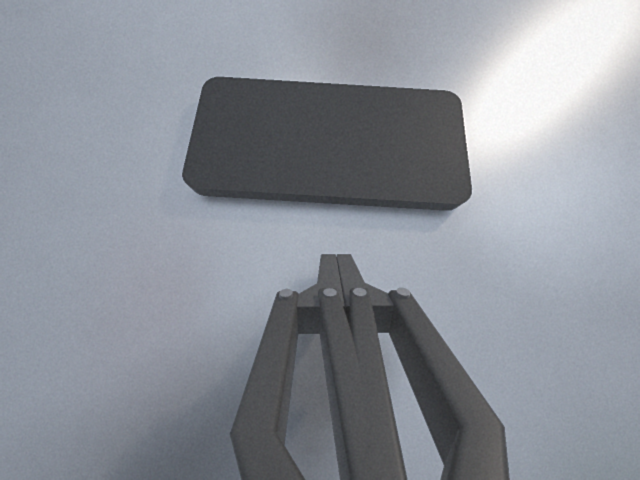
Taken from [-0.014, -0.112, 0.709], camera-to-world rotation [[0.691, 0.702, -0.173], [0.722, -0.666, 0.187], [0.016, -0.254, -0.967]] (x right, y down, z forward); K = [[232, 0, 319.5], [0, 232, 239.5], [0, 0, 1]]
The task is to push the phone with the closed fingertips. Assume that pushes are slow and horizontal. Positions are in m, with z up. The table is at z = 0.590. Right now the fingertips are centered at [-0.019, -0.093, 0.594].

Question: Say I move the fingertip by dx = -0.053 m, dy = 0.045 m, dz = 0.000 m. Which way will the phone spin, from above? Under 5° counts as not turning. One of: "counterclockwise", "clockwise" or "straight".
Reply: straight
